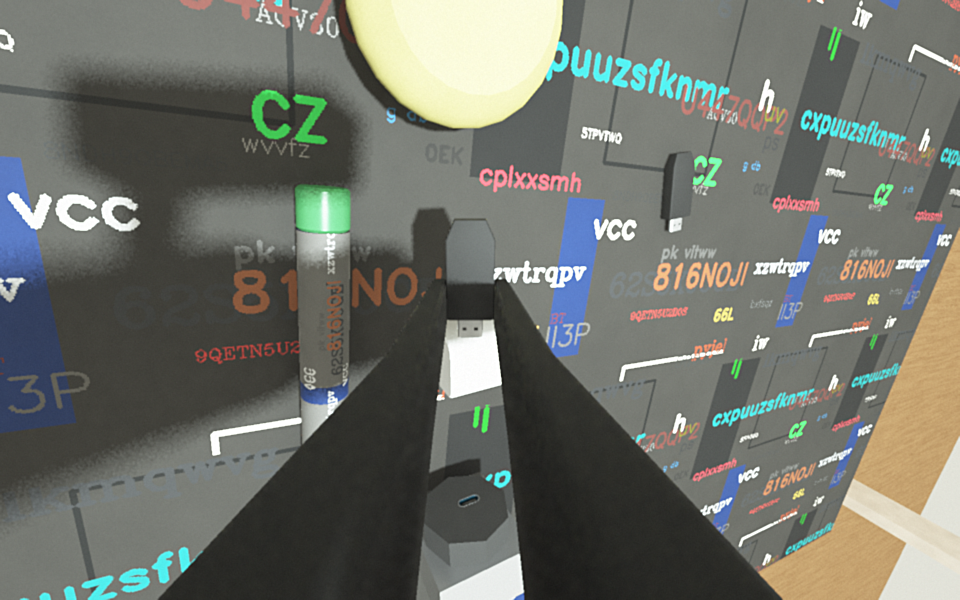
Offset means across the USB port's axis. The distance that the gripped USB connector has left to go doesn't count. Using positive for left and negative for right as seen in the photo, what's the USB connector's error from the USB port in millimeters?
-3.2 mm
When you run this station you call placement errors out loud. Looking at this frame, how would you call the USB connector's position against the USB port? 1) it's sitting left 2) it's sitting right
2
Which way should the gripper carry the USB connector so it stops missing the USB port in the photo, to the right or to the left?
It should carry it to the left.
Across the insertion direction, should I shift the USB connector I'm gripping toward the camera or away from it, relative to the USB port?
I should shift it away from the camera.
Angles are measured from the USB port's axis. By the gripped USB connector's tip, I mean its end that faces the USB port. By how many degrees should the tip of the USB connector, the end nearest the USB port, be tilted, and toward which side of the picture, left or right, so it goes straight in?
2° to the right
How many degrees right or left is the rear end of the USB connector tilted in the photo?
2° right.
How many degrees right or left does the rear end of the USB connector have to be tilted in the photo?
2° left.
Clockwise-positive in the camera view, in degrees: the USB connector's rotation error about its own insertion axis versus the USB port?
26°
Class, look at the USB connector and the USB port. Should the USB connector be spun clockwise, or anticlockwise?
anticlockwise
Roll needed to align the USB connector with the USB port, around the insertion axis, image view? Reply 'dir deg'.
ccw 26
